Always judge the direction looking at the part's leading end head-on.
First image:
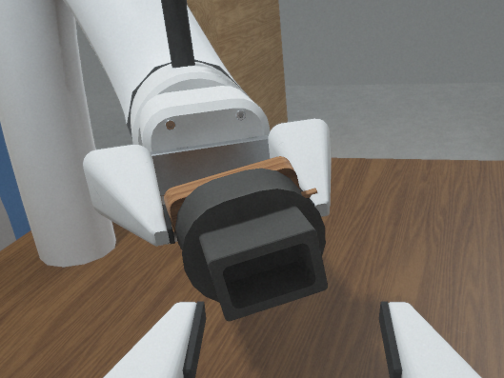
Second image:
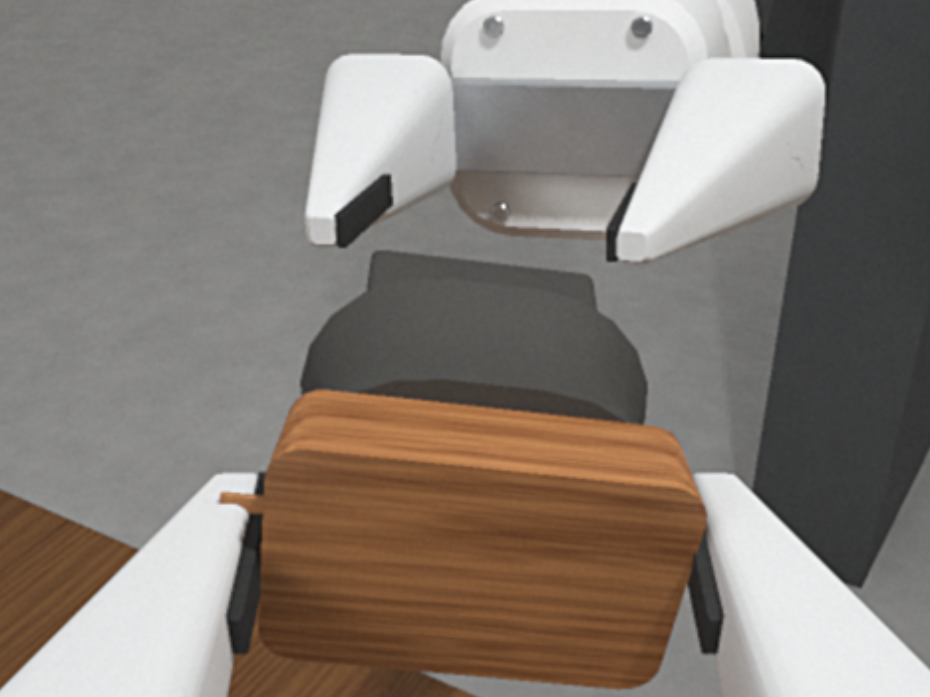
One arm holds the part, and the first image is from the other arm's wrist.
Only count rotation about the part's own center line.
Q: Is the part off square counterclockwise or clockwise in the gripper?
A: counterclockwise
